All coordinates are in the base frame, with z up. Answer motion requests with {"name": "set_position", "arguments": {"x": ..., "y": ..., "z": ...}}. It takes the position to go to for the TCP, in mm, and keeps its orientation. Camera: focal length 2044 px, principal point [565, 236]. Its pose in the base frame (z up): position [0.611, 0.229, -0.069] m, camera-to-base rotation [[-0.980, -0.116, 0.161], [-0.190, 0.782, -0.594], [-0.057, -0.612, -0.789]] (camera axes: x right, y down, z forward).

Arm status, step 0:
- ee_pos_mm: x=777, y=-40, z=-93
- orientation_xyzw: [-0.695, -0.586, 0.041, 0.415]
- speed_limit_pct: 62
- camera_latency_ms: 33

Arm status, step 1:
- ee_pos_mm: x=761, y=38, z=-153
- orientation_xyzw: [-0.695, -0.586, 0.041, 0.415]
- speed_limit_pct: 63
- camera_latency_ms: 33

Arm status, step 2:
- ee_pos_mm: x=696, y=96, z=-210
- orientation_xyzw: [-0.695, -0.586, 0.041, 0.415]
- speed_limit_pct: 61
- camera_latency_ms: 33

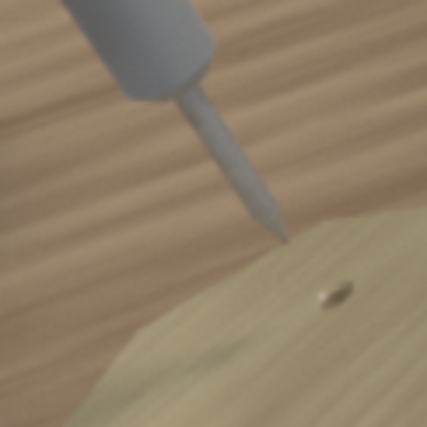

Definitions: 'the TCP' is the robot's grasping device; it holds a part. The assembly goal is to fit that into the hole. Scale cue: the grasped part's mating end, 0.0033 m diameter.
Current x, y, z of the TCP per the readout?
x=696, y=96, z=-210
